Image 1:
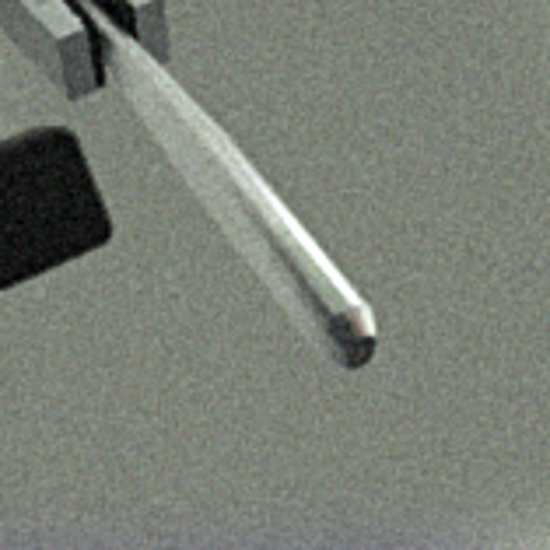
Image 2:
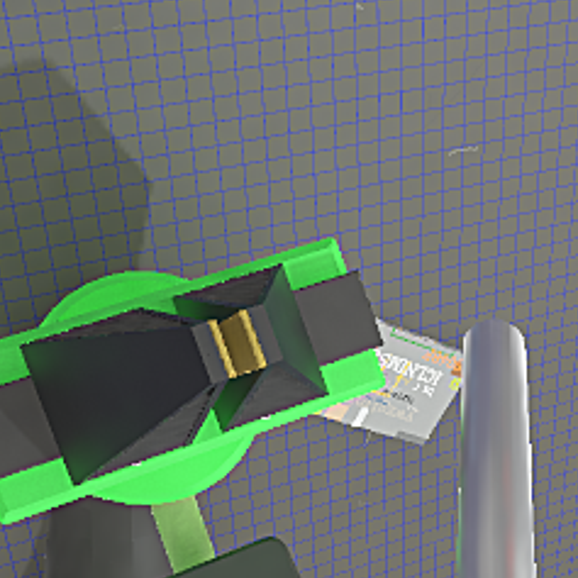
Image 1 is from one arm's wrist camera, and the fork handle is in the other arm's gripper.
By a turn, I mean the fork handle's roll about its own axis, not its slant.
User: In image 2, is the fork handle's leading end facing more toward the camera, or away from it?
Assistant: away
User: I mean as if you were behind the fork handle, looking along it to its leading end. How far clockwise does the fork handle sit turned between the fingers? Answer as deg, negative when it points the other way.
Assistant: -6
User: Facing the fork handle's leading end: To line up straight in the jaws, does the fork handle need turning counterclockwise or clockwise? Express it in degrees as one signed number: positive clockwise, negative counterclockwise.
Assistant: -6
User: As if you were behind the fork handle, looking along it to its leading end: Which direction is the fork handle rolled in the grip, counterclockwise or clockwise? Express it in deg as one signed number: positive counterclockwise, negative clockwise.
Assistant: 6
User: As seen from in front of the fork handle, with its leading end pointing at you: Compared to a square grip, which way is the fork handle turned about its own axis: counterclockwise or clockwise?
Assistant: clockwise
